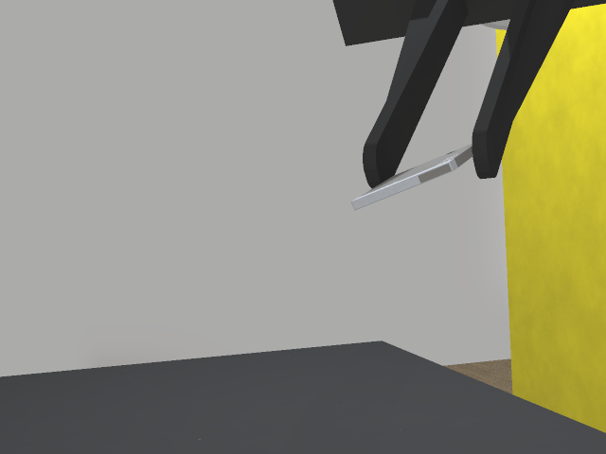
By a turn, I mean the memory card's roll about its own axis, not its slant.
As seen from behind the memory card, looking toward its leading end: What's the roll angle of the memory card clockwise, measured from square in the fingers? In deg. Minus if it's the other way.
+16
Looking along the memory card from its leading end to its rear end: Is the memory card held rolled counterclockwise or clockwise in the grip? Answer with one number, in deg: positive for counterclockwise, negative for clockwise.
+16
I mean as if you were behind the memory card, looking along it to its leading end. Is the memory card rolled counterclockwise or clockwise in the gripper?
Clockwise
